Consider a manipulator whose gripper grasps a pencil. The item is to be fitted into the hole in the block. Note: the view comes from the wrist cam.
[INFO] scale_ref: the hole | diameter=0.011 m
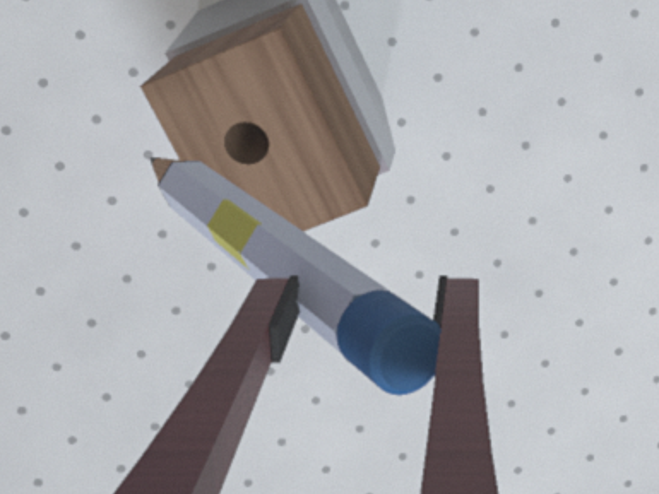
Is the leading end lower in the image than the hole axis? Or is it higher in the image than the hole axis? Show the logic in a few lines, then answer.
Leading end at (152, 159), hole at (246, 143)
Gap along the axis ≈ 32.7 mm
Pushed straight in, it lands at (195, 113)
Its miss has a component of 30.4 px up in the image
Scale that way ≈ 3.94 px/mm
Offset = 30.4 / 3.94 = 7.7 mm
Answer: Higher
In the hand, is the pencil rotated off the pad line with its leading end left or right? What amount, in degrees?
Left, 33°
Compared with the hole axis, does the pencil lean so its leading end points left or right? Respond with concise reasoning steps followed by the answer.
Leading end at (152, 159)
50 mm back along its center line: (229, 218)
If it were straight, that would be at (59, 260)
The difference has a component of 158.1 px right
At about 5.85 px/mm, that's 158.1 / 5.85 = 27.0 mm
Its tail end leans asin(27.0 / 50) = 33° that way, so its leading end points left
Answer: Left
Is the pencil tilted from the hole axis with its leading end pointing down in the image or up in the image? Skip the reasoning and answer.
Down
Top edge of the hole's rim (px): (245, 121)
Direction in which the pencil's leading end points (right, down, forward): [-0.54, -0.17, 0.82]
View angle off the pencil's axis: 19°
